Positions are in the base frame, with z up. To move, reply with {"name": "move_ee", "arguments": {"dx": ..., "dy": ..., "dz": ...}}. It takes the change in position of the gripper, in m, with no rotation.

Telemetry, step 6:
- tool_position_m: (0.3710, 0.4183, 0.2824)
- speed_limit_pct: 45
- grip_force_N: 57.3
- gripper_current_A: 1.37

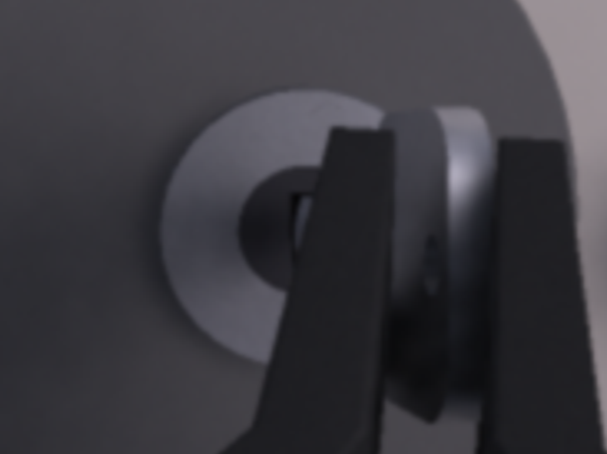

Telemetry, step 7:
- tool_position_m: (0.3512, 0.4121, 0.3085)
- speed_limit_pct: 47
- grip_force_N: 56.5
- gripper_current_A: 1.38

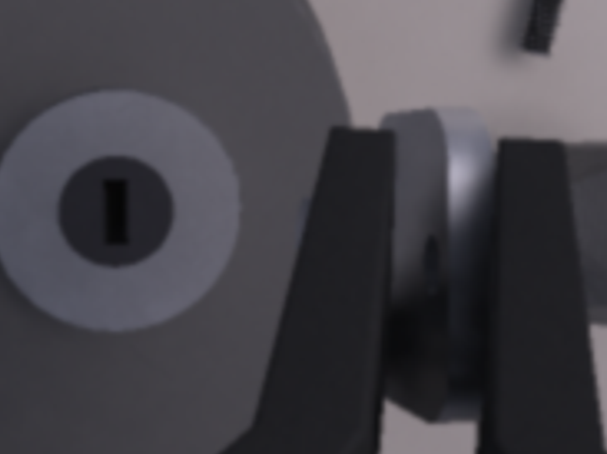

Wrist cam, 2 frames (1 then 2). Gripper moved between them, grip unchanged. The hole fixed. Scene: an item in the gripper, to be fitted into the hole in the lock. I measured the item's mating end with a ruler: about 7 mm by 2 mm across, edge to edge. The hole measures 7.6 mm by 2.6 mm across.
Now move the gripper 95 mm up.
{"name": "move_ee", "arguments": {"dx": 0.0000, "dy": 0.0000, "dz": 0.0950}}

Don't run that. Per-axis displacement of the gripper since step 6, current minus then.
(-0.0198, -0.0062, 0.0261)

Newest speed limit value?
47%
